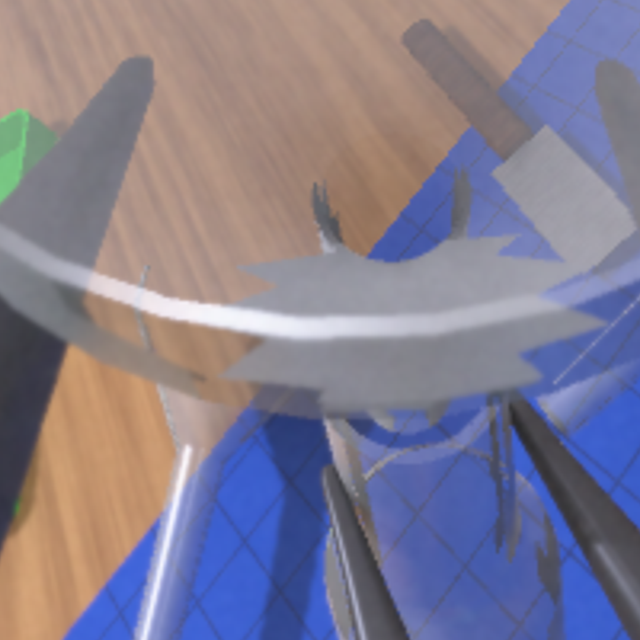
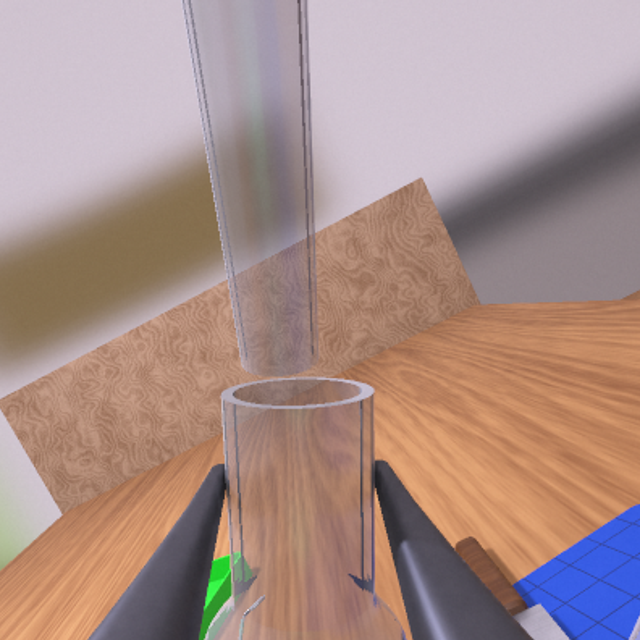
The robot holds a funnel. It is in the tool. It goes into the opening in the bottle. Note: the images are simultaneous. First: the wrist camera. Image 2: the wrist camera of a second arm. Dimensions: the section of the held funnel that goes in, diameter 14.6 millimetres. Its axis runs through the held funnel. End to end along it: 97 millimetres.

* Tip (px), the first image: x=406, y=383
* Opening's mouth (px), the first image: x=411, y=373
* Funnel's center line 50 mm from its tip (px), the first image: x=391, y=185
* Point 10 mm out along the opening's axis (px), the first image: x=403, y=324
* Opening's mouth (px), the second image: x=297, y=391
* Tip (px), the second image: x=280, y=359
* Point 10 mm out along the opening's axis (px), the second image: x=295, y=329
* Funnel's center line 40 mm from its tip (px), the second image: x=250, y=54
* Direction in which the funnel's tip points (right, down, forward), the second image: [0.09, 0.89, 0.45]
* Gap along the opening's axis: 5.9 mm
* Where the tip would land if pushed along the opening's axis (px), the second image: x=281, y=397
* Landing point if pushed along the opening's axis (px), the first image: x=410, y=412

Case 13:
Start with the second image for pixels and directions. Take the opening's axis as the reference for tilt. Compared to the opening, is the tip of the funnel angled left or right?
Right.

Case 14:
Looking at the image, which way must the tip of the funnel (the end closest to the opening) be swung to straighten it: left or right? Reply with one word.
left

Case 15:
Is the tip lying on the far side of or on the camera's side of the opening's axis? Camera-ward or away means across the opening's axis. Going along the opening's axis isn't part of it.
Camera's side

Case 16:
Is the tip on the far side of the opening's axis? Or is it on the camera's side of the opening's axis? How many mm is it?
Camera's side, 4.8 mm

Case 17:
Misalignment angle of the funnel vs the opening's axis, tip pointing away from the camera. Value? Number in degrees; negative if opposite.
+15
